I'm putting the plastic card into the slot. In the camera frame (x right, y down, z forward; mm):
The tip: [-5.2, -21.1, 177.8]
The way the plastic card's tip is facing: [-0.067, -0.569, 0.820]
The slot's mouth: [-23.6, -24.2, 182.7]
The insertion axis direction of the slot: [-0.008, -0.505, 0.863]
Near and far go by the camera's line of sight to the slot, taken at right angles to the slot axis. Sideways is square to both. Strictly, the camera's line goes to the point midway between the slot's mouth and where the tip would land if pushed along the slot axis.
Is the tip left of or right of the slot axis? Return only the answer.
Right
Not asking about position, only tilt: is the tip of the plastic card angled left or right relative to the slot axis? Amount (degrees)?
Left, 4°
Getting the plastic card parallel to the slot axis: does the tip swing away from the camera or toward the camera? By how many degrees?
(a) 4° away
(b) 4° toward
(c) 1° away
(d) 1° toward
a
